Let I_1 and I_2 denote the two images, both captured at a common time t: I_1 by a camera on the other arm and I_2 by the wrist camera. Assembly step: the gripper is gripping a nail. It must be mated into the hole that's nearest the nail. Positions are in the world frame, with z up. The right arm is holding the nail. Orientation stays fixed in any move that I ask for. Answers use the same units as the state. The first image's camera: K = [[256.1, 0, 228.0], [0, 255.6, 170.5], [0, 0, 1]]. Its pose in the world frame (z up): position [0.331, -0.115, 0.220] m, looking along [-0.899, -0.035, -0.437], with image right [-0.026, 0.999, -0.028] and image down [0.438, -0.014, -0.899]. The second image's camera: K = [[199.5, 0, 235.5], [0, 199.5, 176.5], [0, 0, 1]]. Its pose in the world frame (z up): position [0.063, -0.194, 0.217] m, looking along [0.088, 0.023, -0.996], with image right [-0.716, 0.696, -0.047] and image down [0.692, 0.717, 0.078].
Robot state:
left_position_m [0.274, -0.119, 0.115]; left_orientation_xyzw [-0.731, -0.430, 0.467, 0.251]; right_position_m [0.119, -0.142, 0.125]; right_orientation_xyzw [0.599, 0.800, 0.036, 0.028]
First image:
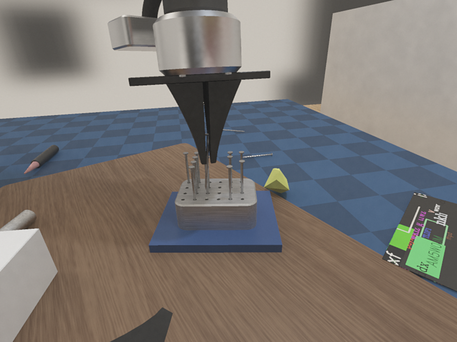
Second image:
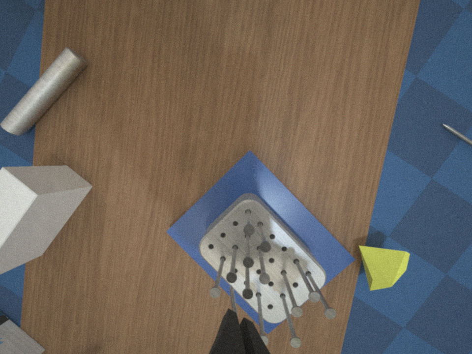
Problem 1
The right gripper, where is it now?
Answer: [0.119, -0.142, 0.125]

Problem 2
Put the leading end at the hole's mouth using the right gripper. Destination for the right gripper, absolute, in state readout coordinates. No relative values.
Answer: [0.116, -0.142, 0.113]

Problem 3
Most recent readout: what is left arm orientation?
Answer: [-0.731, -0.430, 0.467, 0.251]
